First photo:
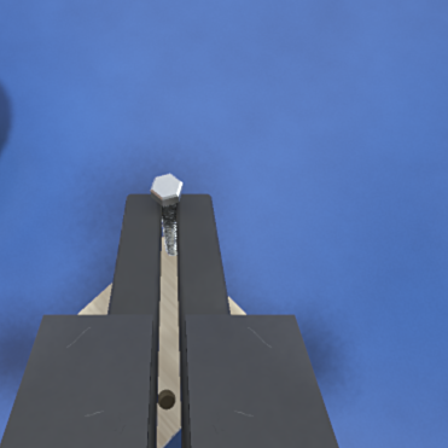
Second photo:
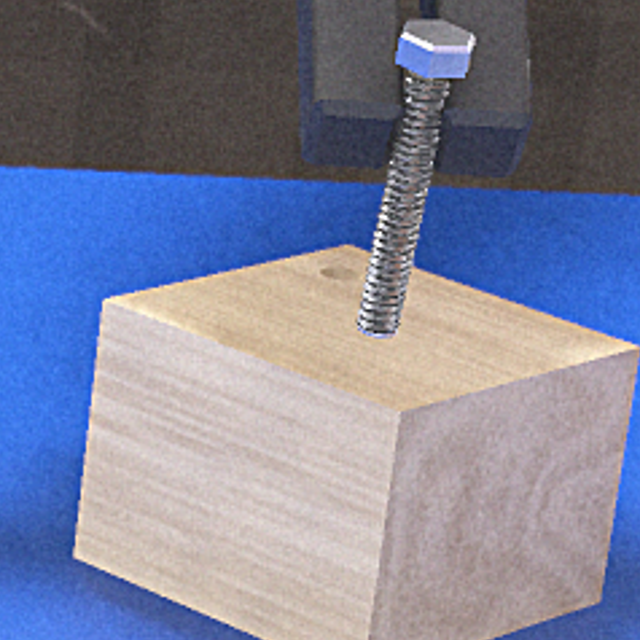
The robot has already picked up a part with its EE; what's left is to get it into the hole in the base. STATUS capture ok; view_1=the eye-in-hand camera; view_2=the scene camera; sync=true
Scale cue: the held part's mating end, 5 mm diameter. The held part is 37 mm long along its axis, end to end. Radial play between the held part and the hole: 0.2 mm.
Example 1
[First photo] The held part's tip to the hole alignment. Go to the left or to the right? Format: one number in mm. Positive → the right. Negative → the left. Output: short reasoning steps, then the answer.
Leading end at (173, 249), hole at (166, 399)
Gap along the axis ≈ 7.0 mm
Pushed straight in, it lands at (173, 256)
Its miss has a component of 7.0 px to the right
Scale that way ≈ 3.17 px/mm
Offset = 7.0 / 3.17 = 2.2 mm
Answer: -2.2
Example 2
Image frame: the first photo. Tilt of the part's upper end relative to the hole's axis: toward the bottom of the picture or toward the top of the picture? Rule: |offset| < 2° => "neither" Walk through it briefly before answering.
Leading end at (173, 249)
30 mm back along its center line: (167, 198)
If it were straight, that would be at (171, 214)
The difference has a component of 15.7 px toward the top of the picture
At about 3.34 px/mm, that's 15.7 / 3.34 = 4.7 mm
Its upper end leans asin(4.7 / 30) = 9° that way, so its leading end points toward the bottom of the picture
Answer: up
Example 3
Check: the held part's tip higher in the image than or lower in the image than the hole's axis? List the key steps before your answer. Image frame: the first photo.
Leading end at (173, 249), hole at (166, 399)
Gap along the axis ≈ 7.0 mm
Pushed straight in, it lands at (173, 256)
Its miss has a component of 142.3 px toward the top of the picture
Scale that way ≈ 3.26 px/mm
Offset = 142.3 / 3.26 = 43.7 mm
Answer: higher
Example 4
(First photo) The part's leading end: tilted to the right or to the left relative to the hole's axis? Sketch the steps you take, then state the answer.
Leading end at (173, 249)
30 mm back along its center line: (167, 198)
If it were straight, that would be at (171, 214)
The difference has a component of 4.1 px to the left
At about 3.62 px/mm, that's 4.1 / 3.62 = 1.1 mm
Its upper end leans asin(1.1 / 30) = 2° that way, so its leading end points to the right
Answer: right
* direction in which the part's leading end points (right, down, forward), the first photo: [0.06, 0.61, 0.79]
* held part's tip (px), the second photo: (376, 329)
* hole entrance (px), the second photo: (342, 274)
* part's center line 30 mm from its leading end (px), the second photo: (427, 88)
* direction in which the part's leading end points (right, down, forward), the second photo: [-0.14, 0.87, 0.47]
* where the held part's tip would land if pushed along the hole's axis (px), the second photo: (368, 387)
